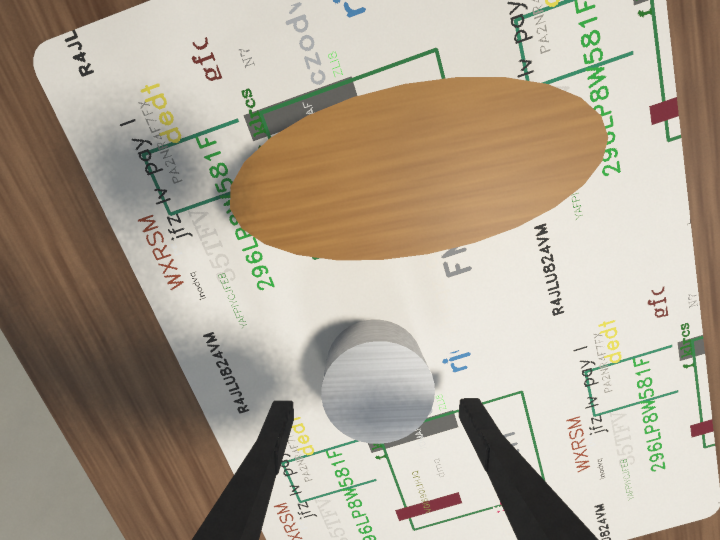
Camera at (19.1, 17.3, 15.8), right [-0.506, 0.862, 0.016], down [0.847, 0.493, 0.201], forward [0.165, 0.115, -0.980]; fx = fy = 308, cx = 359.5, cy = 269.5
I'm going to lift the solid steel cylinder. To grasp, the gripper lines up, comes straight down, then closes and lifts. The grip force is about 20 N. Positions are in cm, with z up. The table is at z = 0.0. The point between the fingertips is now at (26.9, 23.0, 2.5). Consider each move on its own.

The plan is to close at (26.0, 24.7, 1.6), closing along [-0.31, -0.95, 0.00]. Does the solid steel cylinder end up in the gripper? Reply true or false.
false

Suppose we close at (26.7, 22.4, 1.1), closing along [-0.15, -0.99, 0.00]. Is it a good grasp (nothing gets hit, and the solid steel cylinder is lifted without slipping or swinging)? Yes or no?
Yes

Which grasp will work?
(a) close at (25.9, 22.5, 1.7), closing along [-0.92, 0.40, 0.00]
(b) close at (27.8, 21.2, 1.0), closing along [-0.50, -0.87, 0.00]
(a)
